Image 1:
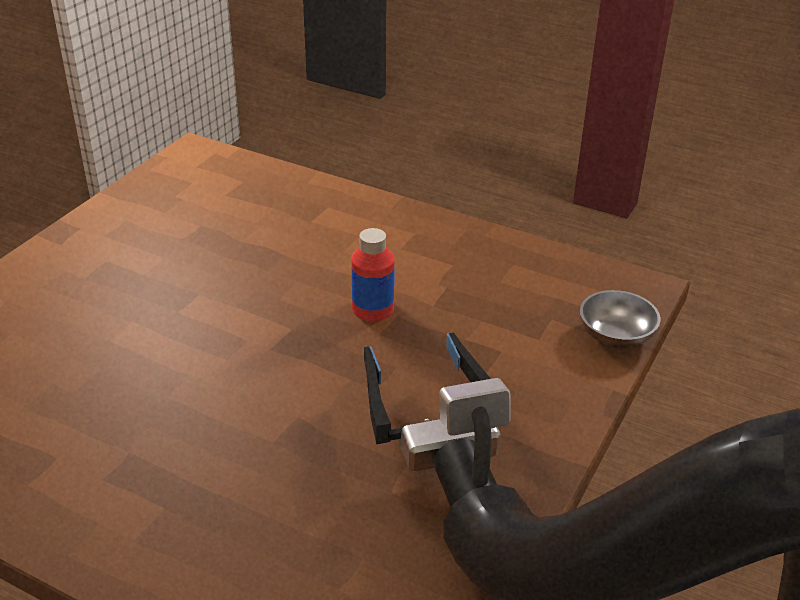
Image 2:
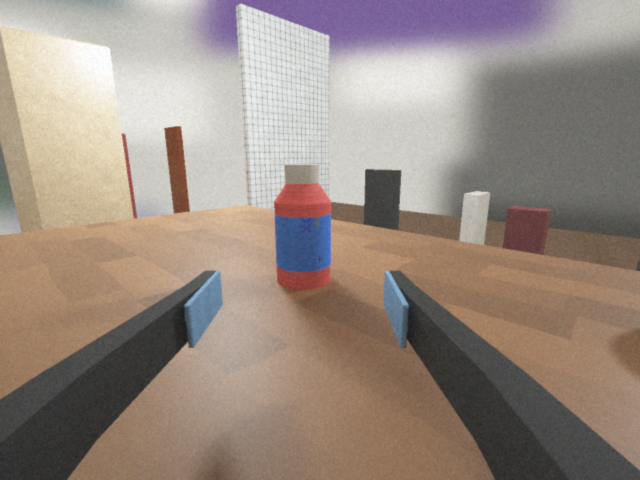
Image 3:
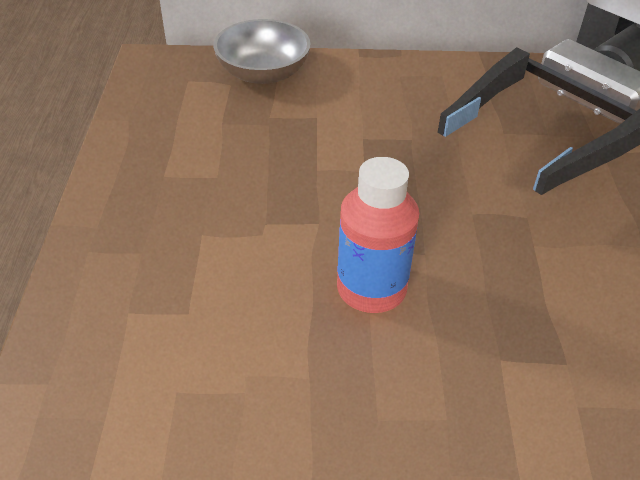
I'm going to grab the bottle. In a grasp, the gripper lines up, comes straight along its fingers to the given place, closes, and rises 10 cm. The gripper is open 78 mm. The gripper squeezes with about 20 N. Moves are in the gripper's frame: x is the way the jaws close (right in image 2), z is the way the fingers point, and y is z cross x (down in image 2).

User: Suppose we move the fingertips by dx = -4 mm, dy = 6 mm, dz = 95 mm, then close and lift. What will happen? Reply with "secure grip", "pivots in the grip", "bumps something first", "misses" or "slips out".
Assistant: misses

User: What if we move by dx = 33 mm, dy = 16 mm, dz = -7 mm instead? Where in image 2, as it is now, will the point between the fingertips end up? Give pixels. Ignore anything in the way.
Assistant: (372, 324)

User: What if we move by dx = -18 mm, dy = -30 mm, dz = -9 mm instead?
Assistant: (259, 232)

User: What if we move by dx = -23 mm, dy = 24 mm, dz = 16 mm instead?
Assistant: (263, 317)

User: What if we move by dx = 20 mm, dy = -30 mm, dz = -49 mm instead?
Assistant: (354, 258)
